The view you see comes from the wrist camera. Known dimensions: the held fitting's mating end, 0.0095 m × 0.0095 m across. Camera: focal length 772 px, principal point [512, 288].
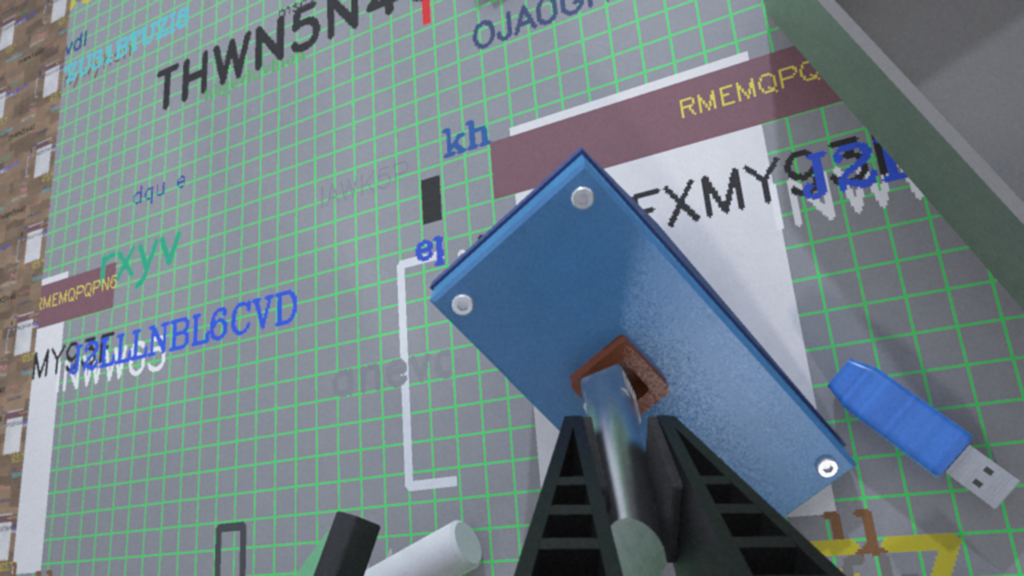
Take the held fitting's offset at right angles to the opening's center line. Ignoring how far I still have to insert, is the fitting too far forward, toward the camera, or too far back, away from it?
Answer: It's too far forward.
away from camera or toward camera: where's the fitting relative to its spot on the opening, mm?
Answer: toward camera, 3 mm
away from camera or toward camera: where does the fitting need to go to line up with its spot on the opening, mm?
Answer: away from camera, 3 mm
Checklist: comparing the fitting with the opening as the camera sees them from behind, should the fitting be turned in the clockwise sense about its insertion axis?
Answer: No
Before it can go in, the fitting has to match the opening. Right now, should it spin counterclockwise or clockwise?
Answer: counterclockwise
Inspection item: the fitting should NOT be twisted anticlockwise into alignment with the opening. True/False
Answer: False
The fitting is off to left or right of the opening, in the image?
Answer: Left
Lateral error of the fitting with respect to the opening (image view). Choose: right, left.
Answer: Left
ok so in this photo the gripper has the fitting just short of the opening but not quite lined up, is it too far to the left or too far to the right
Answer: too far to the left
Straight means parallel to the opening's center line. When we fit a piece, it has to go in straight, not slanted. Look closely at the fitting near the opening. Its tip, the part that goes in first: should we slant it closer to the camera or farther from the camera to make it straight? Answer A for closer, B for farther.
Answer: B
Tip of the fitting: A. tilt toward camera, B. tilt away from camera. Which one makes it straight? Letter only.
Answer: B
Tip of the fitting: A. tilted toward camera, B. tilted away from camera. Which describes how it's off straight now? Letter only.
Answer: A
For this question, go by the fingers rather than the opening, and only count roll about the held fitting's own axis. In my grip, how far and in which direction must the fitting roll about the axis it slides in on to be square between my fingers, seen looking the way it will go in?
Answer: 27° clockwise
